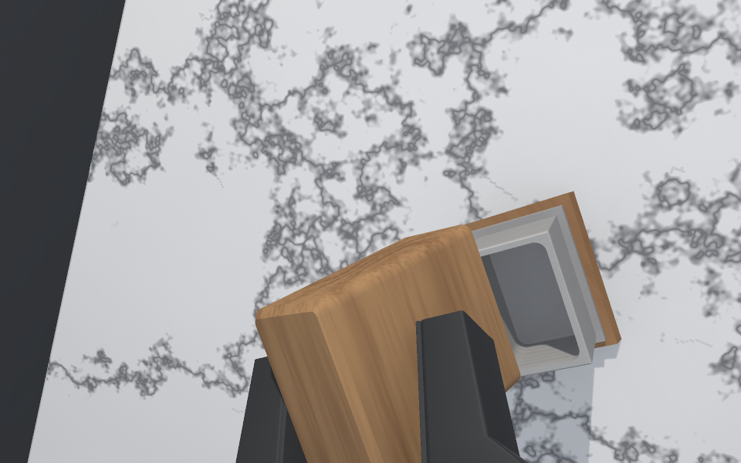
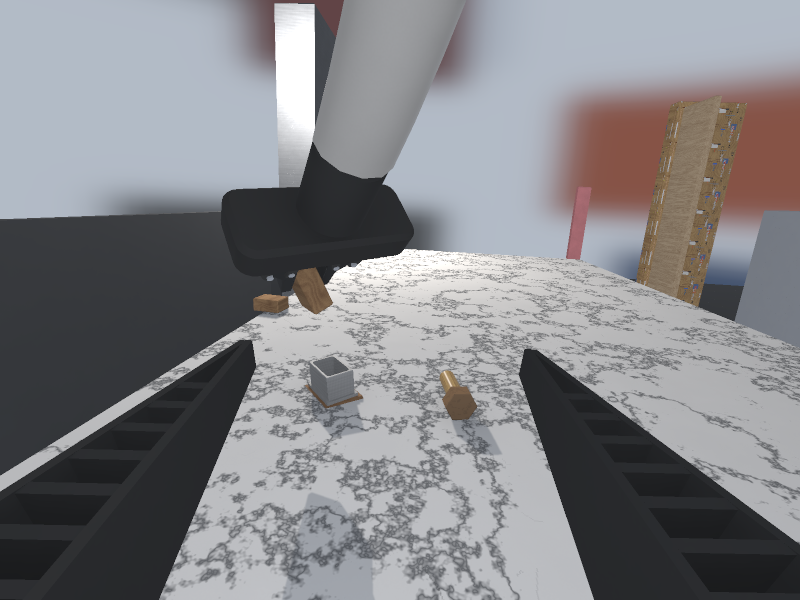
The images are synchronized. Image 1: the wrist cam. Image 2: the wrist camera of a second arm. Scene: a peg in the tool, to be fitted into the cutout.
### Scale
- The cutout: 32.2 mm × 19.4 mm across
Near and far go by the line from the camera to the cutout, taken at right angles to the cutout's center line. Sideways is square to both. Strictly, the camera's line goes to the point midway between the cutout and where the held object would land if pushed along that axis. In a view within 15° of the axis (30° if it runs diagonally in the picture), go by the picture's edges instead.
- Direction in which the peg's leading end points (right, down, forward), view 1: [0.66, -0.30, 0.69]
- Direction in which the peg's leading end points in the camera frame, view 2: [0.33, 0.82, 0.46]
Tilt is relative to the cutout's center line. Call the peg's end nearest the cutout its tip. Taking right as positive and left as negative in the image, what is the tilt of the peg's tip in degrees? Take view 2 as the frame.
20°
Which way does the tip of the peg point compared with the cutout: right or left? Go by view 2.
Right
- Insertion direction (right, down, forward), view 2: [0.03, 0.96, 0.29]
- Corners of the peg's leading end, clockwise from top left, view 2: [303, 306], [318, 296], [332, 304], [316, 314]
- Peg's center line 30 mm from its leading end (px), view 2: [301, 273]
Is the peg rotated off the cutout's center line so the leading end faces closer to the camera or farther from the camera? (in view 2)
Farther
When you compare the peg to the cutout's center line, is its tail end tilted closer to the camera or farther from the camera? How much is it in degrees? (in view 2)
Closer, 8°
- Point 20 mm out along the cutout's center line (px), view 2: [328, 343]
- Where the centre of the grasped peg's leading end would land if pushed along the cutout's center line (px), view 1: [506, 245]
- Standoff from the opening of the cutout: 47.7 mm
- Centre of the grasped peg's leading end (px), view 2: [317, 305]
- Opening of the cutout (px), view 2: [330, 365]
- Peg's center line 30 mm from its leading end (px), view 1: [353, 378]
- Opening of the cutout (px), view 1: [525, 308]
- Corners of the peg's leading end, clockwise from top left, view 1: [407, 242], [469, 228], [519, 373], [454, 374]
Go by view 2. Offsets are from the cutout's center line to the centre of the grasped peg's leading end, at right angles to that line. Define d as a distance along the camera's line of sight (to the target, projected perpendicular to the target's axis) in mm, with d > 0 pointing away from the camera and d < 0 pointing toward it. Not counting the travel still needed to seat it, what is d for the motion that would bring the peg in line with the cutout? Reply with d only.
-16.0
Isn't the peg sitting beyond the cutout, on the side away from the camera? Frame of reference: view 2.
Yes
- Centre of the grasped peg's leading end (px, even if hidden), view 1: [461, 305]
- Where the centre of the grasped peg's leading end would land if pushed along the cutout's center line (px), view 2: [322, 358]
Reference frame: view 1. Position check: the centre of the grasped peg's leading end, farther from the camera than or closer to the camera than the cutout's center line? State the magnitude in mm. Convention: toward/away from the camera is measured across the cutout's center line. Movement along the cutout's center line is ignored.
Closer, 12.1 mm
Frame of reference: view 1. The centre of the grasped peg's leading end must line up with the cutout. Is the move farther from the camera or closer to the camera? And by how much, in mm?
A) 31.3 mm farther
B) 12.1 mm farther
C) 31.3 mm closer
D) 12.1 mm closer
B
